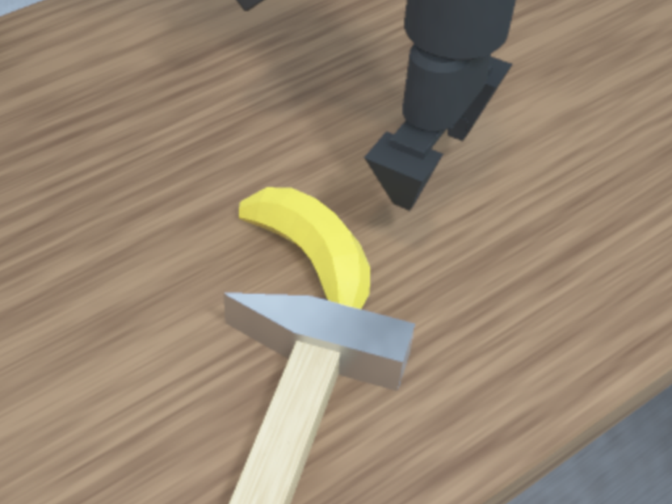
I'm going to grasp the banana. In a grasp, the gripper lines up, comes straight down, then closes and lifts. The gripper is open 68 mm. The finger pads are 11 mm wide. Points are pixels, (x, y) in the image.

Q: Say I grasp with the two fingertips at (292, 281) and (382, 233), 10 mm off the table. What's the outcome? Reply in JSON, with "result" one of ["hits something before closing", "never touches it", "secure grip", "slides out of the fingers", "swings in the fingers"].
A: {"result": "secure grip"}
